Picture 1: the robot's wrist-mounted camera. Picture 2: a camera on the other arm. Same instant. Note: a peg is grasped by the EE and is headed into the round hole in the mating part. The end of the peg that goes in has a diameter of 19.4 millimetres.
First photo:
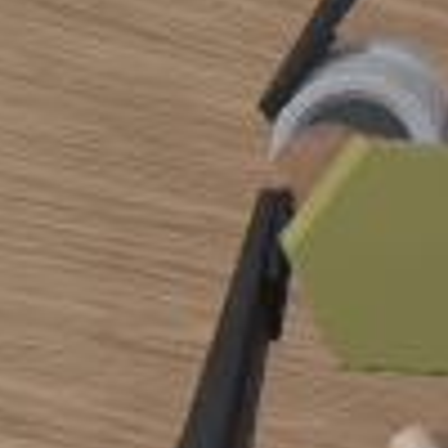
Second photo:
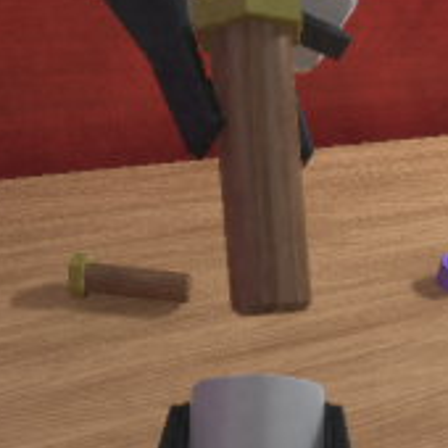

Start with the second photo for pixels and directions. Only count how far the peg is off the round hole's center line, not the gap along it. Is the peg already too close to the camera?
No
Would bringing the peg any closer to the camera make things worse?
No
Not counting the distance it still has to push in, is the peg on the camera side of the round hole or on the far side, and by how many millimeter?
On the far side, 1.2 mm.
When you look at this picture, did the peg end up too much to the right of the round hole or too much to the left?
right
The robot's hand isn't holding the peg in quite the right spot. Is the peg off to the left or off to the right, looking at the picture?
It's off to the right.
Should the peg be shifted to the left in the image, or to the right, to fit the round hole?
It should be shifted to the left.
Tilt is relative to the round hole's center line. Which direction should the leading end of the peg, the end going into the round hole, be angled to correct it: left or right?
left
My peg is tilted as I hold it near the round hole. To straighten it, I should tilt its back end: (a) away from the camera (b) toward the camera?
a
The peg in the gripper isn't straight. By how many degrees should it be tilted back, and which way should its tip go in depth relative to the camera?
15°, tip toward the camera
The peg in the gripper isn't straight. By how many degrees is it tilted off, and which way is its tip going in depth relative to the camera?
15°, tip away from the camera
